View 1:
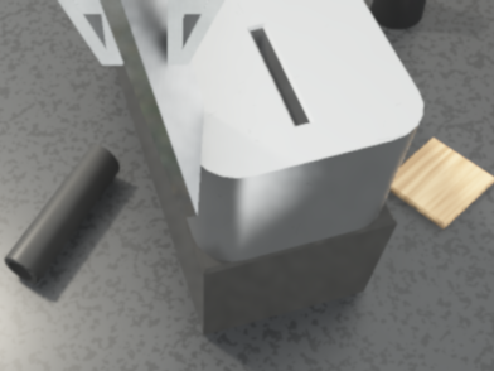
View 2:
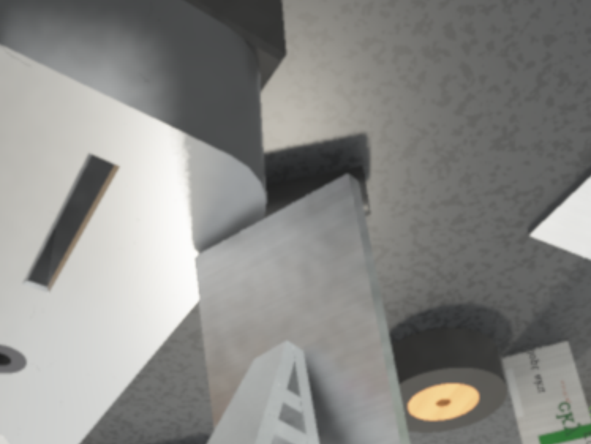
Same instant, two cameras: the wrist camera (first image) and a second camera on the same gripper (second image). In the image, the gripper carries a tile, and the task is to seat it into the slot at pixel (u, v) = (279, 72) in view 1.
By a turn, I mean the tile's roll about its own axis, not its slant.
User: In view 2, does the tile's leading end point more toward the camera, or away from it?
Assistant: away

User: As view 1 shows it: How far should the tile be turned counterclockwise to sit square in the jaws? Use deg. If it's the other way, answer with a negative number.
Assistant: 4

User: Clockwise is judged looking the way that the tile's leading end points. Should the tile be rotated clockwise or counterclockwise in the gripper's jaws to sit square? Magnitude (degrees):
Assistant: 4° counterclockwise
